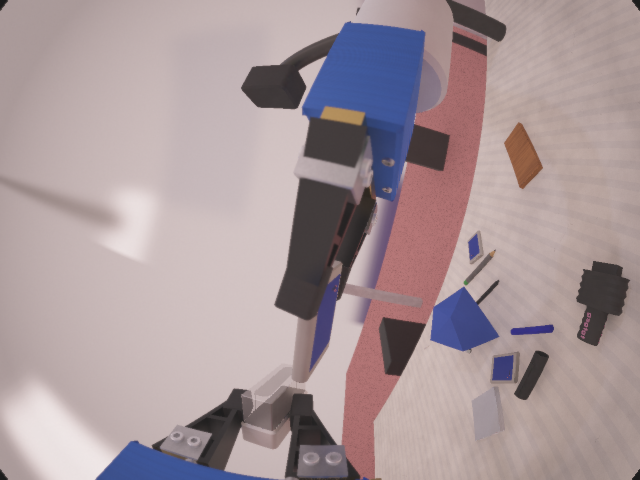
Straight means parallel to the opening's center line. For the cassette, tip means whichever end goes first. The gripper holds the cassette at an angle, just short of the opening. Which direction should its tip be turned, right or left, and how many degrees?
Right, 4 degrees

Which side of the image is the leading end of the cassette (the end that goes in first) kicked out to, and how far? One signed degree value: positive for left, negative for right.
4°

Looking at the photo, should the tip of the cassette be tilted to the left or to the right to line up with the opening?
To the right.

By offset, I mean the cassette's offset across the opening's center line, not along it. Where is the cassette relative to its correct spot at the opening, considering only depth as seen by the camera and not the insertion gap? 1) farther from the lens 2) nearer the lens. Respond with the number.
2

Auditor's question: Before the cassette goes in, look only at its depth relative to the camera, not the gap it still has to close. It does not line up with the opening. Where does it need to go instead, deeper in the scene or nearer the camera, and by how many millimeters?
Deeper in the scene, 6 mm

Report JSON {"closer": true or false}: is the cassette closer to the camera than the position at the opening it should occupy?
{"closer": true}

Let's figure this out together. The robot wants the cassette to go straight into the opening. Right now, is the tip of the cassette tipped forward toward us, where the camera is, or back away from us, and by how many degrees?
Back away from us, 14 degrees.

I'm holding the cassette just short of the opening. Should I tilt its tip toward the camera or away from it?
Toward the camera.

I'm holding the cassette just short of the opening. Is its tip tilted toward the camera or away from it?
Away from the camera.

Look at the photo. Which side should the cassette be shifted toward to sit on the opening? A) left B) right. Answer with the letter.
A
